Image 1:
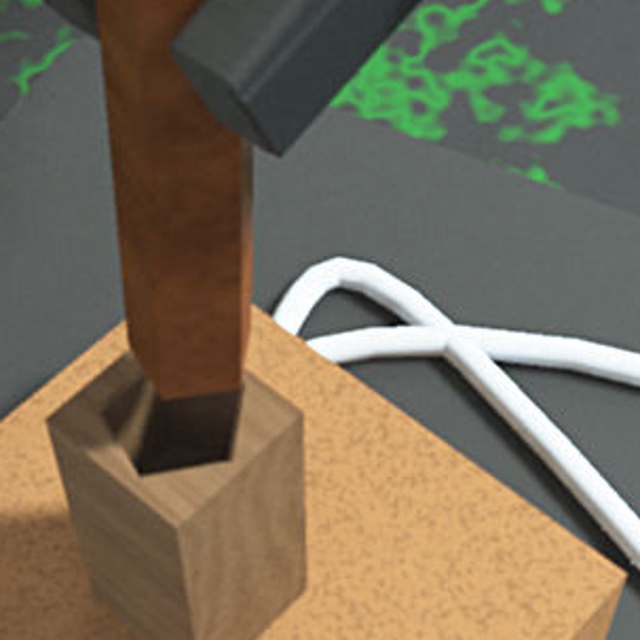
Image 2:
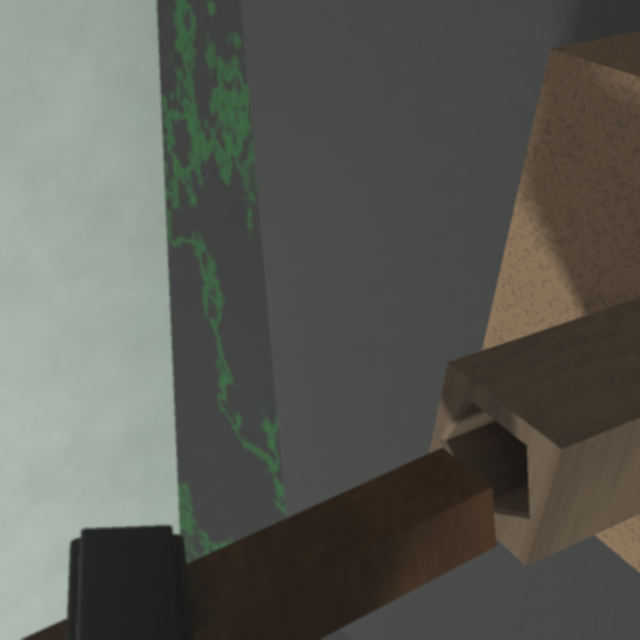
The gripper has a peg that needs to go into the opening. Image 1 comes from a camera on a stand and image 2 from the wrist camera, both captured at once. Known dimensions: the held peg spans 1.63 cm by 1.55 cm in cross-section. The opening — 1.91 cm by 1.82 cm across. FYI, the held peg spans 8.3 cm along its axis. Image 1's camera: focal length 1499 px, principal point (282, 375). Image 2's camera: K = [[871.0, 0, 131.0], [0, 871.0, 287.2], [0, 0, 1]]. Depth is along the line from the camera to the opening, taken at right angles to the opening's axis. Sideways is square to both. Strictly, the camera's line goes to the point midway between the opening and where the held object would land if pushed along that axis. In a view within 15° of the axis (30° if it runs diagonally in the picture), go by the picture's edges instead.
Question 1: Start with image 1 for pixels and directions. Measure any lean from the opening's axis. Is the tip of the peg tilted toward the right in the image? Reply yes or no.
no
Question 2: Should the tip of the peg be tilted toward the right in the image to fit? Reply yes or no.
yes
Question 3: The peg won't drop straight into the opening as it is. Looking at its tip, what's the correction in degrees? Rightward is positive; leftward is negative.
+3°
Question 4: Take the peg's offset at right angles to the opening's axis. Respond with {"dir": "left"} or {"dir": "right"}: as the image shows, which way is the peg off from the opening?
{"dir": "right"}
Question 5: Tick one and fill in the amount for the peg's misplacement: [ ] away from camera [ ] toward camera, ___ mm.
Away from camera, 3 mm
